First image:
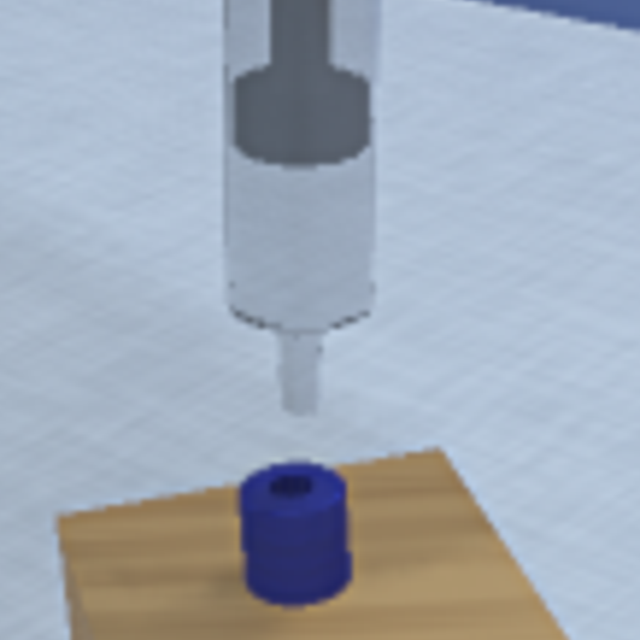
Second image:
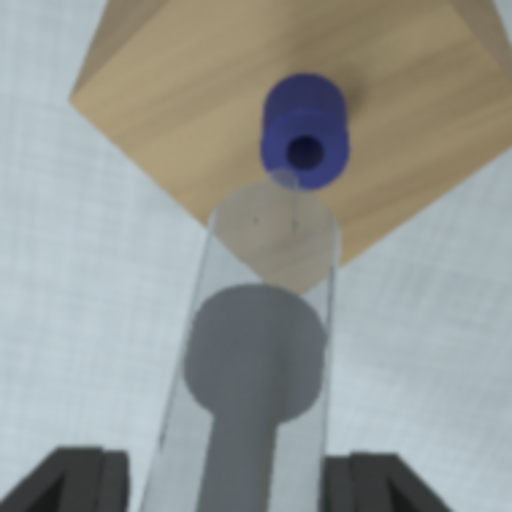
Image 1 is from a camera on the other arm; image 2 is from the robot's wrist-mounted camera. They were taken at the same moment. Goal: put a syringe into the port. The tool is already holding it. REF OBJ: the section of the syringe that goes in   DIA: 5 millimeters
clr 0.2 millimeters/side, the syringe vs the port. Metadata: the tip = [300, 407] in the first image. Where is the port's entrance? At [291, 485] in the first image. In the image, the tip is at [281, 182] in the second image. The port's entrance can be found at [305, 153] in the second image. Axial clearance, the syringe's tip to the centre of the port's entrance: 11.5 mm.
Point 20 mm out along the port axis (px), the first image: [278, 324]
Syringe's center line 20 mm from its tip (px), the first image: [300, 238]
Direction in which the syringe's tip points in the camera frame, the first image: [0.00, 0.89, 0.46]
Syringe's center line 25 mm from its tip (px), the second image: [263, 303]
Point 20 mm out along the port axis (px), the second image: [306, 233]
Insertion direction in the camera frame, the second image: [0.05, -0.67, 0.74]
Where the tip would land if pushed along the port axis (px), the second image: [282, 139]
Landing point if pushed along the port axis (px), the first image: [306, 499]
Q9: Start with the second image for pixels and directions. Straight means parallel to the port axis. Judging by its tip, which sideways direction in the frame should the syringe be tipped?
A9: Left
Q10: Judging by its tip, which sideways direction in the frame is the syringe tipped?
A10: Right
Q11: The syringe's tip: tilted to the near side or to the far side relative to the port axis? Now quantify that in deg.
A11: 1.0 degrees to the near side
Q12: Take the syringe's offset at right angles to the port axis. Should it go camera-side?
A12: No.
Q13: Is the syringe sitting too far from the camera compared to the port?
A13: No
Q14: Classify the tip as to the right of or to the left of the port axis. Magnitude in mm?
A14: 3 mm left
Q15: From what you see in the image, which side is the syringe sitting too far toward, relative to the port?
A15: The left
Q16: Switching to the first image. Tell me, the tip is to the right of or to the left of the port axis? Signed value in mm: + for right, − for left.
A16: 2
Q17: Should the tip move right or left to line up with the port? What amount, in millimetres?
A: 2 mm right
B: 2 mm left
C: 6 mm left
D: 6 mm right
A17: B
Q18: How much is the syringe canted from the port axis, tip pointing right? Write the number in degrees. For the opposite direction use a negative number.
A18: -3.9
